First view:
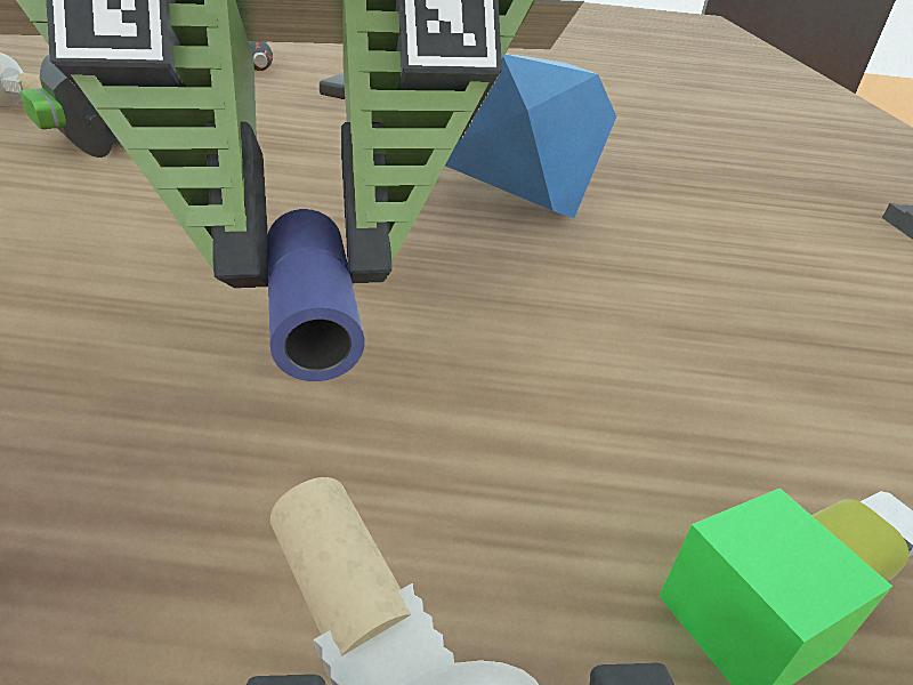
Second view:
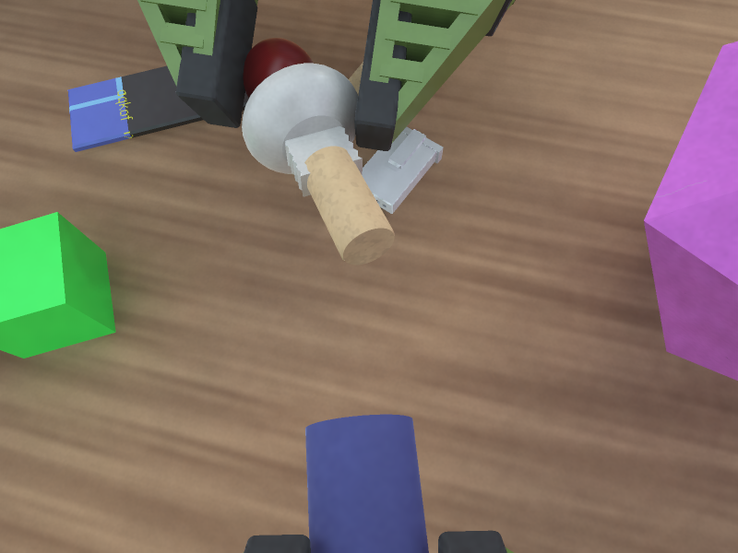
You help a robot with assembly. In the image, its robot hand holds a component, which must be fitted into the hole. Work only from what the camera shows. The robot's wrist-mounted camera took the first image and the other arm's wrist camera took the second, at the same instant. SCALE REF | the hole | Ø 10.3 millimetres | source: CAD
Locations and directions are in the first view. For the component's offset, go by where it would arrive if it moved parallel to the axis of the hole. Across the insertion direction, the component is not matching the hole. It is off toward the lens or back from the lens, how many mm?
Back from the lens, 2.6 mm.

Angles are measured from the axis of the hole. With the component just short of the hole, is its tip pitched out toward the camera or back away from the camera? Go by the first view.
Out toward the camera

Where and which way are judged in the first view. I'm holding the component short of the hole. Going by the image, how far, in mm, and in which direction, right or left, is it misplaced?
4.0 mm, left

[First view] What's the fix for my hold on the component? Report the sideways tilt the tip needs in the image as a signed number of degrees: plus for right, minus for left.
18°

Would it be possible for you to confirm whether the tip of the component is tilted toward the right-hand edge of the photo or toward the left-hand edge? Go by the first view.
It is tilted toward the left-hand edge.

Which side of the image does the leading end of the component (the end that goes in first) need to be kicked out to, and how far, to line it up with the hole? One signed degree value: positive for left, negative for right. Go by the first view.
-18°
